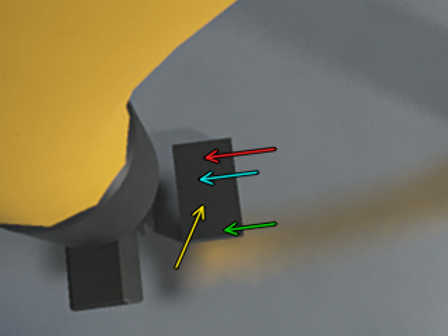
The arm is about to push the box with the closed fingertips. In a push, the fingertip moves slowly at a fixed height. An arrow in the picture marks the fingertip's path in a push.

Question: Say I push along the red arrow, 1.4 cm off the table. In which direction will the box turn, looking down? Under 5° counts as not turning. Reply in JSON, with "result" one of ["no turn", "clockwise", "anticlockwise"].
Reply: {"result": "anticlockwise"}

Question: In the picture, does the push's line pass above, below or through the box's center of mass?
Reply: Above it

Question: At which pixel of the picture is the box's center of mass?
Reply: [208, 191]

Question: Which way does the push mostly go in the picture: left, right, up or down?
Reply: left

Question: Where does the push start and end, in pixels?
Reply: From [274, 149] to [206, 157]
